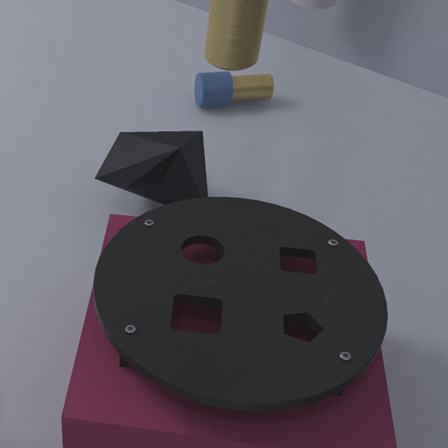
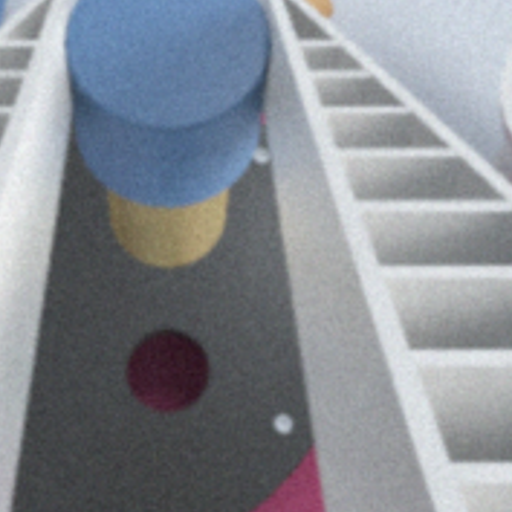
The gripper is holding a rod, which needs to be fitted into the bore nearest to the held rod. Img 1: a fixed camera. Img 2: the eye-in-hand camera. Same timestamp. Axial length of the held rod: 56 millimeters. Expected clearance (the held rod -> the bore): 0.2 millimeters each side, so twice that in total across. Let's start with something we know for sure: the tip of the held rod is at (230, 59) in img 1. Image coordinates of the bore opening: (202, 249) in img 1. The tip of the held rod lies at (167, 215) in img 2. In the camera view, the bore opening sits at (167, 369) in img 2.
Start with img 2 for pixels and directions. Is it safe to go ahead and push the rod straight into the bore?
Yes. It's lined up and straight, so guide it straight in.
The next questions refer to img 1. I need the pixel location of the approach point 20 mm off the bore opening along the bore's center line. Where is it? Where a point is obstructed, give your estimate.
(208, 213)
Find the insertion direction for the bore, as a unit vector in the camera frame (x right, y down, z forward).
[0.00, 0.71, 0.71]
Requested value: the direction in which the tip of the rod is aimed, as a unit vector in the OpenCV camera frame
[-0.01, 0.71, 0.71]
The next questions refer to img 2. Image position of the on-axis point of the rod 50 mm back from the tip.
(167, 61)
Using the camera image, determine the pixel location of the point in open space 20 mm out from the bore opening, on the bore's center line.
(167, 342)
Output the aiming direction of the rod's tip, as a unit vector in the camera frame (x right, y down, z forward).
[0.00, 0.51, 0.86]
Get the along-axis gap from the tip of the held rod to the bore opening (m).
0.0880 m
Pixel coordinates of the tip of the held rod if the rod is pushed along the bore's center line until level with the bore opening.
(167, 369)
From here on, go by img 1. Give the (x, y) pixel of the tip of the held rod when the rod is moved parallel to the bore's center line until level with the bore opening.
(202, 249)
